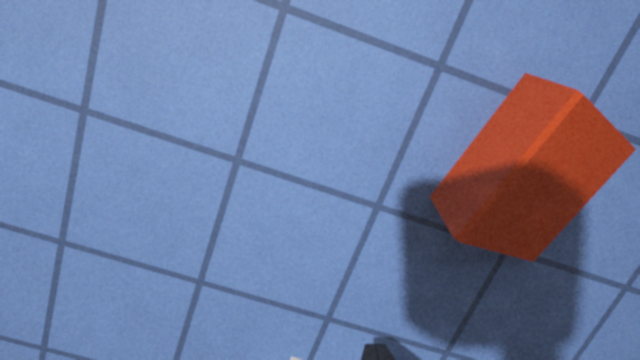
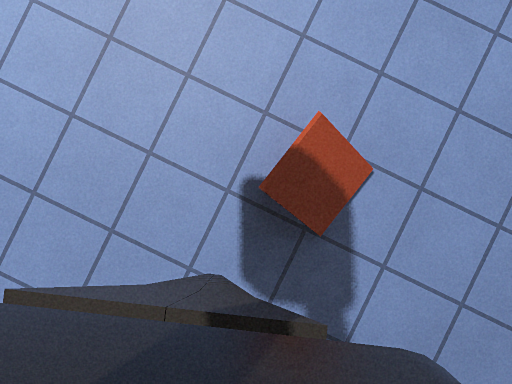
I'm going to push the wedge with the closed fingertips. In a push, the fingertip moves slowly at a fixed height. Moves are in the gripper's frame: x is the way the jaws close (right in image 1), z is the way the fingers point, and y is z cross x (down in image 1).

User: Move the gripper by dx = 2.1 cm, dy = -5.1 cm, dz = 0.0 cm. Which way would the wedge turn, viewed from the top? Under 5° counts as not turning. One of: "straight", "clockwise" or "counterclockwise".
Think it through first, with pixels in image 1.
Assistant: The push goes from (373, 355) to (459, 206).
In image 1, it goes mostly up.
The center of mass is at (527, 174). Projected to the push's height, it's at (532, 177).
The push's line passes left of the center of mass.
Pushing up, left of the center of mass, turns it clockwise.
Answer: clockwise
